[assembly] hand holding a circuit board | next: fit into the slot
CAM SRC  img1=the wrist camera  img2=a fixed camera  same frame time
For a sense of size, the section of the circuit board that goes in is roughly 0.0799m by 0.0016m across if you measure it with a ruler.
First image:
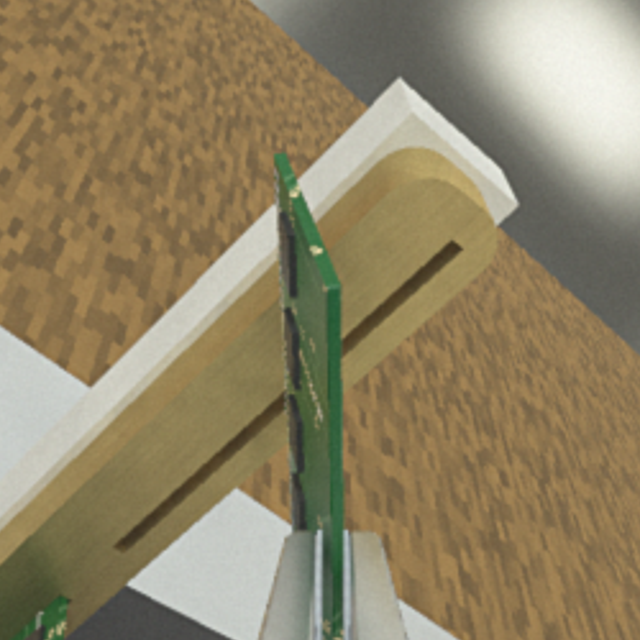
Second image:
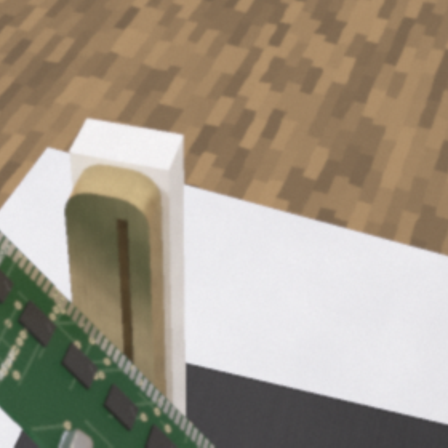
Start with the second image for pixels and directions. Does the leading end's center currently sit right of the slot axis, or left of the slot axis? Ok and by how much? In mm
5.3 mm left
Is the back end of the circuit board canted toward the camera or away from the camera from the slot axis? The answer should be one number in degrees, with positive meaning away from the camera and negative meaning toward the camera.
-7
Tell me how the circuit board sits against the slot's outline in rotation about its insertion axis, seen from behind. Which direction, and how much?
Counterclockwise, 44 degrees
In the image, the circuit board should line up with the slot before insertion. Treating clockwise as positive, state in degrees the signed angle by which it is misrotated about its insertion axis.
-44°
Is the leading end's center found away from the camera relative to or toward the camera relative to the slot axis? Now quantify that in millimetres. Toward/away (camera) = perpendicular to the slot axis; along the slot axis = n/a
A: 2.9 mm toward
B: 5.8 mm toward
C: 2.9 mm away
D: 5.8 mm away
B
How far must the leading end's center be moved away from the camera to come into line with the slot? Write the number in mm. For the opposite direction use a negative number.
5.8
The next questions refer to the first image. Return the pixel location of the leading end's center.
[290, 399]
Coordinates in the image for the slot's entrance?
[273, 410]
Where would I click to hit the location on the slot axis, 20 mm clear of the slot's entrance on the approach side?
[281, 501]
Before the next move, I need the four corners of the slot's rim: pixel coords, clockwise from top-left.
[115, 544], [447, 243], [459, 252], [127, 550]
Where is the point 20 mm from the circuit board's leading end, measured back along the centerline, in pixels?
[315, 485]
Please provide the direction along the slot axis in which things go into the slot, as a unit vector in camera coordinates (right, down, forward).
[-0.11, -0.57, 0.81]
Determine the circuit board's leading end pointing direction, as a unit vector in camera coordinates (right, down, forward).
[-0.20, -0.51, 0.84]
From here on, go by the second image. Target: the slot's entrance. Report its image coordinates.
[127, 341]
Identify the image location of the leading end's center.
[105, 338]
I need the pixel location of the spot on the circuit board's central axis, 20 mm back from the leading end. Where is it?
[77, 402]
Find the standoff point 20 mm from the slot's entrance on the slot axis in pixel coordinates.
[101, 409]
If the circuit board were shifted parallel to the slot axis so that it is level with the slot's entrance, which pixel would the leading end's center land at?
[113, 318]
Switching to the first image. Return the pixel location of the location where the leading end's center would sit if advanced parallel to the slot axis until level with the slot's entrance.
[287, 373]
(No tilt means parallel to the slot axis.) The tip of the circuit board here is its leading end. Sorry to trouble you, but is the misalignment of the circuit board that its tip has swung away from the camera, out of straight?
Yes
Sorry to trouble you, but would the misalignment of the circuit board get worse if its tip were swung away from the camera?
Yes
